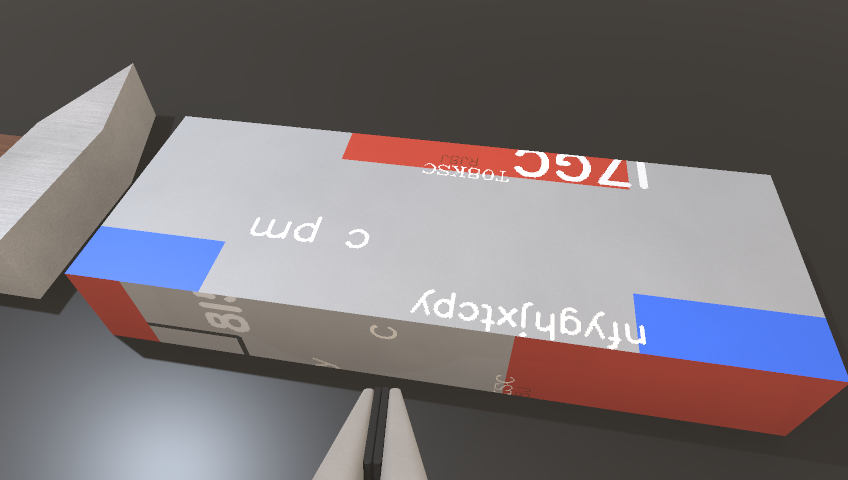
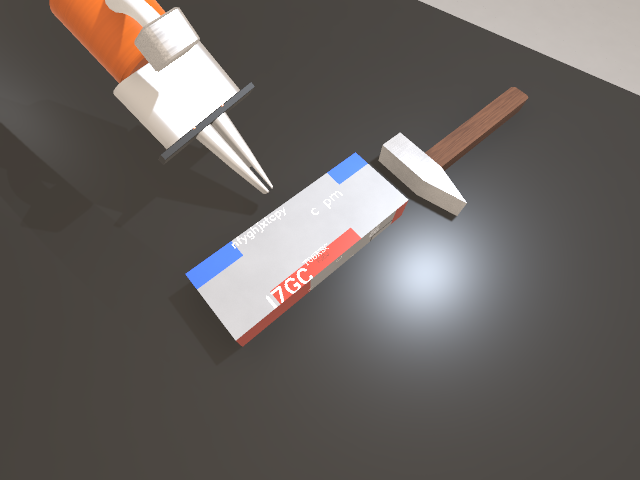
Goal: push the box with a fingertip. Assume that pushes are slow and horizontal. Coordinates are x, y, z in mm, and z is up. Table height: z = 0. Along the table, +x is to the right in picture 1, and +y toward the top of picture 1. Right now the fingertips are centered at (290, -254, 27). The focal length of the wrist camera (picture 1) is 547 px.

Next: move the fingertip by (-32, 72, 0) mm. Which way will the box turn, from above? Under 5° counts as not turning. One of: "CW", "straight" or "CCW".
CW
